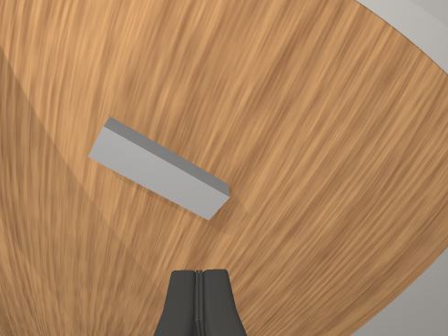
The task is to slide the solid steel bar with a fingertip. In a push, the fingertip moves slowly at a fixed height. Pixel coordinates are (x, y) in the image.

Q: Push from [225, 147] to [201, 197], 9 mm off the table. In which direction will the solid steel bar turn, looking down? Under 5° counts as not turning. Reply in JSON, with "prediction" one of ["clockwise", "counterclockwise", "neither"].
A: {"prediction": "clockwise"}
